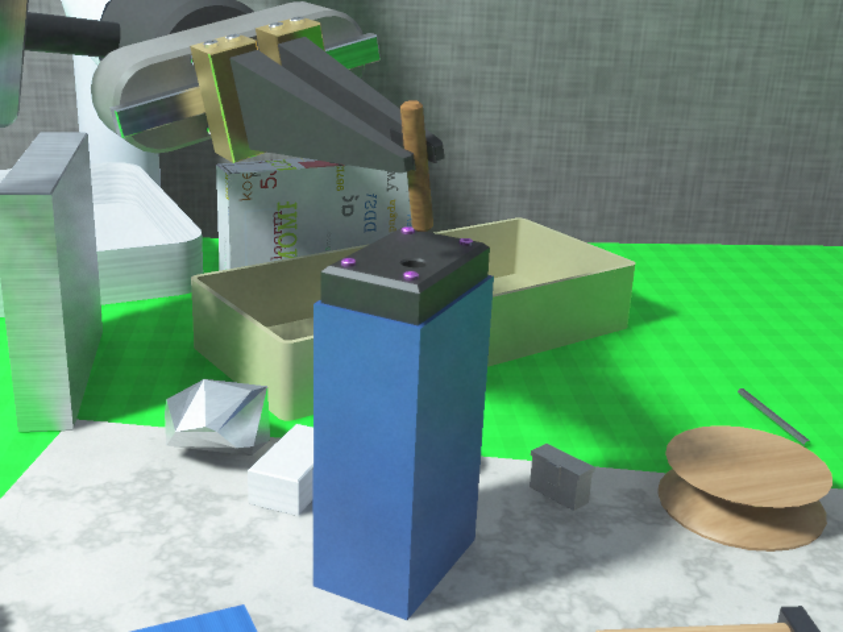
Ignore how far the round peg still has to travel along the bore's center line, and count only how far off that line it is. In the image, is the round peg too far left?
No
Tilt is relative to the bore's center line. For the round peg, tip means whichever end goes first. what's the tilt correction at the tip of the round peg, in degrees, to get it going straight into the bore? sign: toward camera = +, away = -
+7.3°
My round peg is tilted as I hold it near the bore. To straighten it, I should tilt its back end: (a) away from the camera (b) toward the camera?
a
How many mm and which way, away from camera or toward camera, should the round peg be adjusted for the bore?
4.8 mm toward the camera.
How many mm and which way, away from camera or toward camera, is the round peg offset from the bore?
4.8 mm away from the camera.
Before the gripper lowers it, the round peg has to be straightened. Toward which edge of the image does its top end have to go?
Right
